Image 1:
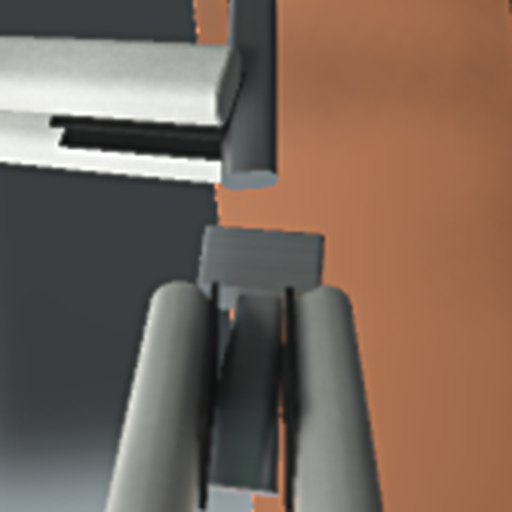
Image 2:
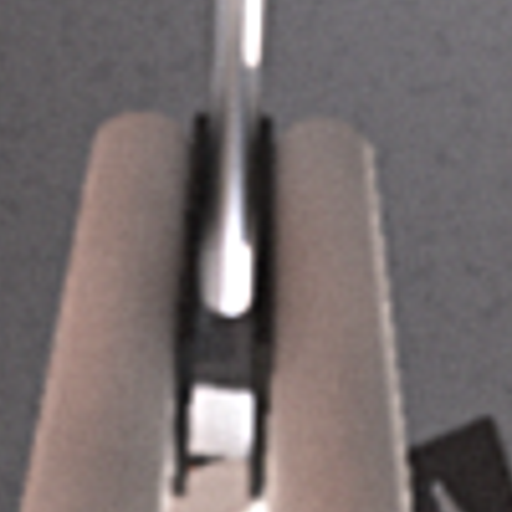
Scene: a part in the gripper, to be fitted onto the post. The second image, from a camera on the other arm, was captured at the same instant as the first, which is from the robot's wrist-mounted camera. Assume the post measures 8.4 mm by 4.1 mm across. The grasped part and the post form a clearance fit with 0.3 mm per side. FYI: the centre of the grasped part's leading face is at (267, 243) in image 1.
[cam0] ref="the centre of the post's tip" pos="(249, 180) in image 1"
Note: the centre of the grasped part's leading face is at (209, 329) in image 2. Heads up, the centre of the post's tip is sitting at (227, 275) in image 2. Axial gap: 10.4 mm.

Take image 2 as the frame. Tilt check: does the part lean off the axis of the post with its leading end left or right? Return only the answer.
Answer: right
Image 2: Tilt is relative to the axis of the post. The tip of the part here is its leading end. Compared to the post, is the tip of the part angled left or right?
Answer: Right.
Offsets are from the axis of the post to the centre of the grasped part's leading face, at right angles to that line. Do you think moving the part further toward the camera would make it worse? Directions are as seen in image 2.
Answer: No
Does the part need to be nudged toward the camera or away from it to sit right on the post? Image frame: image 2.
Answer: Toward it
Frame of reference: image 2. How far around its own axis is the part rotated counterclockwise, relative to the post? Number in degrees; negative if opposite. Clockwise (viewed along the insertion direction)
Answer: -5
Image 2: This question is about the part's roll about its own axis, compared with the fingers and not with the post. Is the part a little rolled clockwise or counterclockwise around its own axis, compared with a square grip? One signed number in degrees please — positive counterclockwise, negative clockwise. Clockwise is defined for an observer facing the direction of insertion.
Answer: 5
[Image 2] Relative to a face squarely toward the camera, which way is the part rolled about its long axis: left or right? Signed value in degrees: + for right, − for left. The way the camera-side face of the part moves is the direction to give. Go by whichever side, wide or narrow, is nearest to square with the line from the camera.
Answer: 18
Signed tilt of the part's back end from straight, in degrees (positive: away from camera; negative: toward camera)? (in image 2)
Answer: -8°
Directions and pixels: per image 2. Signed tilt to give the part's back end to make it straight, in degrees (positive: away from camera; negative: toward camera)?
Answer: +8°
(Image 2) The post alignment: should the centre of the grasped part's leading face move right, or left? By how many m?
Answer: right, 0.0014 m
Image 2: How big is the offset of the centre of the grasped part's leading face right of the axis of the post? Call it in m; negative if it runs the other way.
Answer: -0.0014
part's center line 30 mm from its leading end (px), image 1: (241, 457)
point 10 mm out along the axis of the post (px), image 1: (247, 236)
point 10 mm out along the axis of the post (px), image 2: (224, 348)
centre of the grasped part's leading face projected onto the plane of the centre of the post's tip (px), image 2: (212, 253)
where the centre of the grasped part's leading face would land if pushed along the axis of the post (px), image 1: (267, 185)
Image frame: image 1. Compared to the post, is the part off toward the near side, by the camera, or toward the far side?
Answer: Toward the far side, 1.0 mm.
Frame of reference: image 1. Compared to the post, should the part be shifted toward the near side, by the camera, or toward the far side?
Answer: Toward the near side, 1.0 mm.
